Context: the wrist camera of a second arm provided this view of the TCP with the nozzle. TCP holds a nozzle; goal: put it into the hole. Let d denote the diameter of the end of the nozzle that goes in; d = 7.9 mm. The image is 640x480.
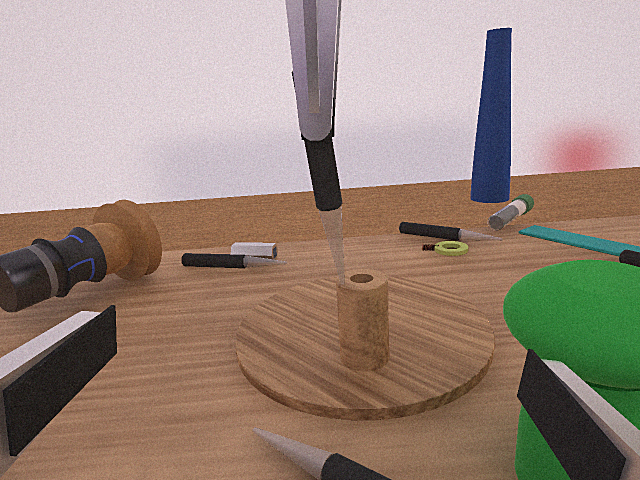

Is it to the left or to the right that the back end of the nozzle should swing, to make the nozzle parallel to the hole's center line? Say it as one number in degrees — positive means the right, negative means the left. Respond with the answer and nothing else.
6
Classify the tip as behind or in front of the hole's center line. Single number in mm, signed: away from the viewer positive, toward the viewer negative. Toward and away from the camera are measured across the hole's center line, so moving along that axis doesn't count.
-4.6
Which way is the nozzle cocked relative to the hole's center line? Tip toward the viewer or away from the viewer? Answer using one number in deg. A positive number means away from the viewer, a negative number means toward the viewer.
1
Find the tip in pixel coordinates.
[342, 283]
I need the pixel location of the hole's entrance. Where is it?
[361, 278]
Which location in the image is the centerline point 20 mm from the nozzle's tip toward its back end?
[334, 231]
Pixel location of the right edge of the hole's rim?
[373, 277]
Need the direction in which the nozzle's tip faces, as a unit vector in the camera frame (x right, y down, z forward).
[0.17, 0.93, 0.33]
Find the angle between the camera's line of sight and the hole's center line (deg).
67 degrees
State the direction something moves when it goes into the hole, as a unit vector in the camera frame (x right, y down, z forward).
[0.07, 0.95, 0.31]
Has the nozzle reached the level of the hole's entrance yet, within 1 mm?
Yes
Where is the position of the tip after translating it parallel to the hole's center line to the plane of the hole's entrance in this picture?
[343, 284]
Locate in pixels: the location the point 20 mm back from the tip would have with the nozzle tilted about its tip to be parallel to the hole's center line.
[340, 230]
